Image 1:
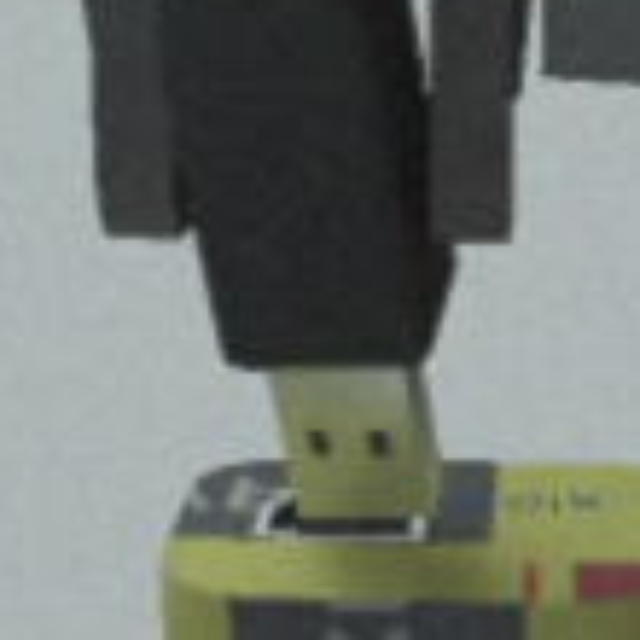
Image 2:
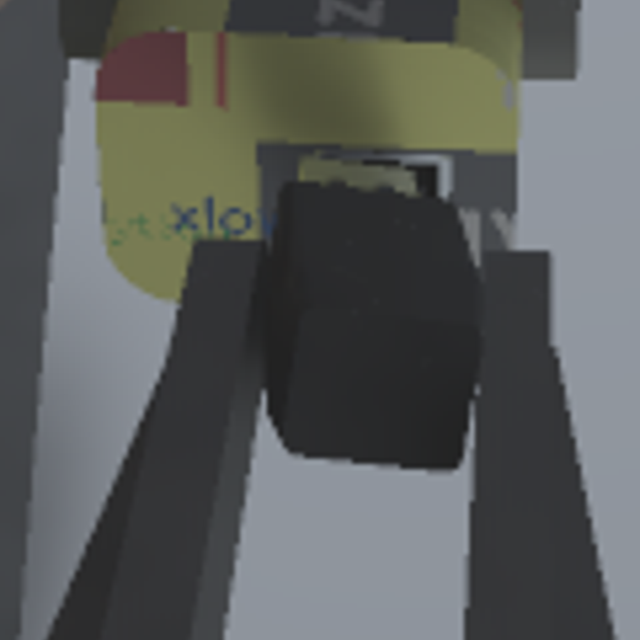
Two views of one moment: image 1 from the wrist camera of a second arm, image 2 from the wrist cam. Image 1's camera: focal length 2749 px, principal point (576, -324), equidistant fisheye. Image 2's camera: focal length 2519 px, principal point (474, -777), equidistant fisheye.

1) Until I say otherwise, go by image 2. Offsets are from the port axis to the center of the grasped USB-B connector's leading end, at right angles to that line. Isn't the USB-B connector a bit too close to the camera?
Yes

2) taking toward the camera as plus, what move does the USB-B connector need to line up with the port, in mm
-1 mm

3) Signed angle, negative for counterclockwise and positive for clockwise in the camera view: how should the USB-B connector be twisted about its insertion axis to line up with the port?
-8°

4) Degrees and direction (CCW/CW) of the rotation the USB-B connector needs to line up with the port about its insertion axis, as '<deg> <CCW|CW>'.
8 CCW

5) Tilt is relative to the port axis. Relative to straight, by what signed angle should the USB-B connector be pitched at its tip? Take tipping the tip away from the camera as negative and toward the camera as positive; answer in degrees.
+20°

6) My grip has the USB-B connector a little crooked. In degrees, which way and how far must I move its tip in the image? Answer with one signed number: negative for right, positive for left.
-5°

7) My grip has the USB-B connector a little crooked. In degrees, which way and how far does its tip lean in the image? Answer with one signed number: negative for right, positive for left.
5°
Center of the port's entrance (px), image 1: (343, 513)
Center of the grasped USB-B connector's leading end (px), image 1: (377, 482)
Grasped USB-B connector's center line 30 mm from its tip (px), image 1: (289, 45)
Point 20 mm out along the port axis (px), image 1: (338, 192)
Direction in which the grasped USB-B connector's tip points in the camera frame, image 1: [0.12, 0.93, 0.35]
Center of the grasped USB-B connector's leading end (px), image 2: (349, 209)
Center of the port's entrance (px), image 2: (381, 203)
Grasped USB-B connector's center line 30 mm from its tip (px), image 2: (375, 355)
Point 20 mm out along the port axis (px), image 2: (362, 376)
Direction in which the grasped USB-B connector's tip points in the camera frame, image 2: [-0.10, 0.08, 0.99]
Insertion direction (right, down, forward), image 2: [0.03, -0.25, 0.97]
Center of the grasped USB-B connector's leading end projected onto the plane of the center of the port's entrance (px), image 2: (351, 189)
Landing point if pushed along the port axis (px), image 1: (377, 520)
